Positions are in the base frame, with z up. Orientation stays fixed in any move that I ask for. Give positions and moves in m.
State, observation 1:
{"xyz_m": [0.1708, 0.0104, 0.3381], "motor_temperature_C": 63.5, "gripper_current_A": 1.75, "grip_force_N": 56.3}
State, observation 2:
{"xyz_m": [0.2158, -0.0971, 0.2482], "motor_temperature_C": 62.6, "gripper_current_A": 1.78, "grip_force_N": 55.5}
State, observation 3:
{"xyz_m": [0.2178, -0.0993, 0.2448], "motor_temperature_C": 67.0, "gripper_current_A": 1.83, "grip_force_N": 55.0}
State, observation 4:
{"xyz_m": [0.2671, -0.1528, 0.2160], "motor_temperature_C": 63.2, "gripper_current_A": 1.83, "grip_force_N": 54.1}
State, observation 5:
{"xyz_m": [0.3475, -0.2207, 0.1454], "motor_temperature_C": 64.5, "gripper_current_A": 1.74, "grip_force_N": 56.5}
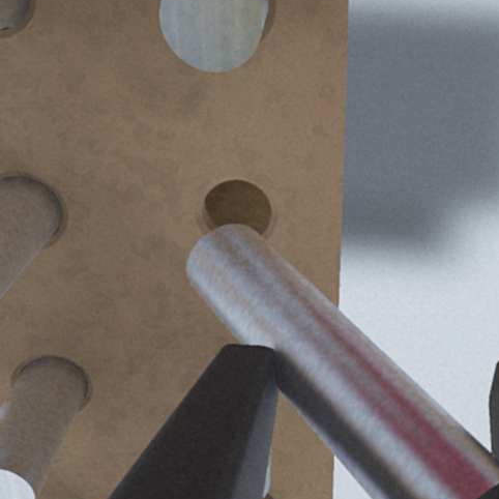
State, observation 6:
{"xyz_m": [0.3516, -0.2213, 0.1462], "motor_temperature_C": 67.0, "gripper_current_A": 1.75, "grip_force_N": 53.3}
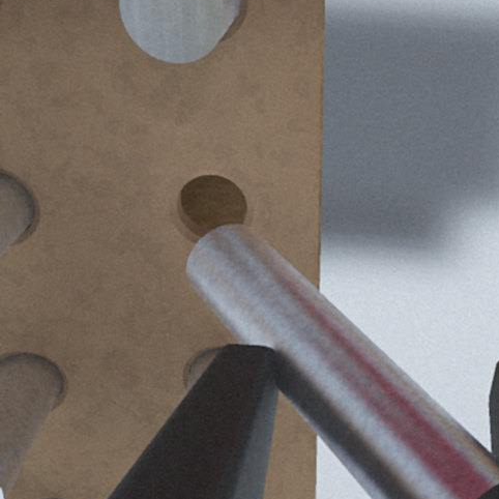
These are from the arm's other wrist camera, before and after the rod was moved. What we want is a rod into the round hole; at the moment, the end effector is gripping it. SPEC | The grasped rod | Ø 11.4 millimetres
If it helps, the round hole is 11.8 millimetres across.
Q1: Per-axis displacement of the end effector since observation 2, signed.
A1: [0.1358, -0.1242, -0.1020]
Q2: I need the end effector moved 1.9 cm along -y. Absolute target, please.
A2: [0.3516, -0.2403, 0.1462]
